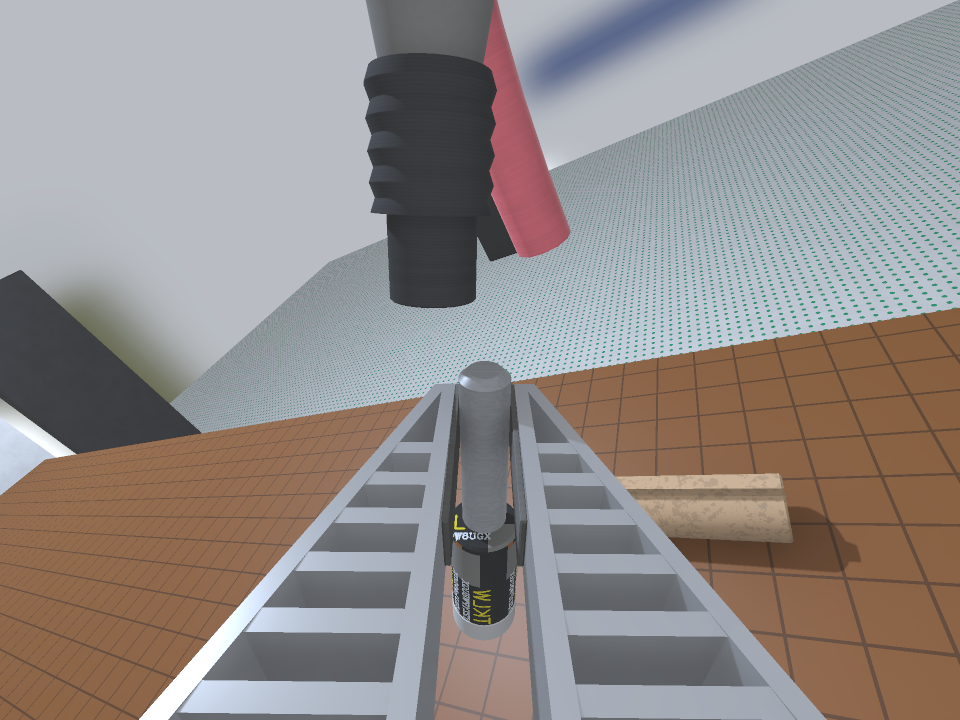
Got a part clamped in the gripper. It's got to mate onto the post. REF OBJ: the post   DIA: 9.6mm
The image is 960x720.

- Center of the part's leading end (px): x=433, y=298
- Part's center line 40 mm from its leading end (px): x=430, y=54
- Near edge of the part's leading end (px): x=431, y=308
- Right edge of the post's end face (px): x=502, y=369
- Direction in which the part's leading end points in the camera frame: [-0.03, 0.94, 0.34]
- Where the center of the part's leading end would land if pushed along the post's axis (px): x=435, y=338

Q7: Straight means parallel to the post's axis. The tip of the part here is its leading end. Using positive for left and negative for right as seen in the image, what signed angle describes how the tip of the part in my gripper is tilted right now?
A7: 2°

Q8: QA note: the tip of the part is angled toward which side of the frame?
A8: Left

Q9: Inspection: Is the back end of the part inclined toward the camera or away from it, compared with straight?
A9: The back end is inclined 9° away from the camera.

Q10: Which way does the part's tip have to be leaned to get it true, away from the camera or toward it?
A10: Away

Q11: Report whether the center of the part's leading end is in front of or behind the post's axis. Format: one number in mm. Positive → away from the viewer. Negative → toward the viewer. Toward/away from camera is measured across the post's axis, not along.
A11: 12.7

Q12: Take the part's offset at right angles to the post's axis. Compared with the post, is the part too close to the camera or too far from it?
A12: Too far

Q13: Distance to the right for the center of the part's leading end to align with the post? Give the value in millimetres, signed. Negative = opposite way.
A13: 9.1
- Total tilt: 10°
